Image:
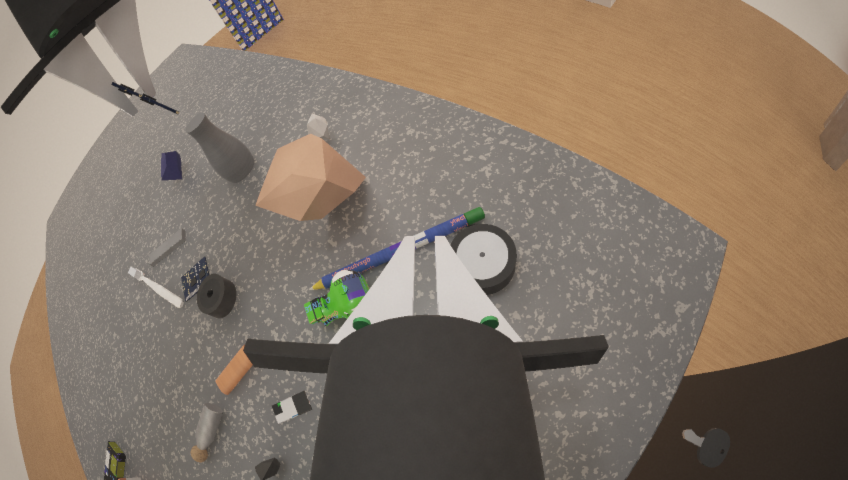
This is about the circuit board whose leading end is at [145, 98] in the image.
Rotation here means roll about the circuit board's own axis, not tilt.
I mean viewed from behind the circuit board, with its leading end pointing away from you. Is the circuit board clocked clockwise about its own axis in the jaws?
yes
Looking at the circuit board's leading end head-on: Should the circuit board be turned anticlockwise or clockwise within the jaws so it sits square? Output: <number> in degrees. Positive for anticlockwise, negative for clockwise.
-24
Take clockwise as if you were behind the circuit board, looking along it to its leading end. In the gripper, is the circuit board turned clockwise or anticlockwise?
clockwise
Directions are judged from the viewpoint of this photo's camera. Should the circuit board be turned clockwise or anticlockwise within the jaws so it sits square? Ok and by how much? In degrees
clockwise, 24 deg
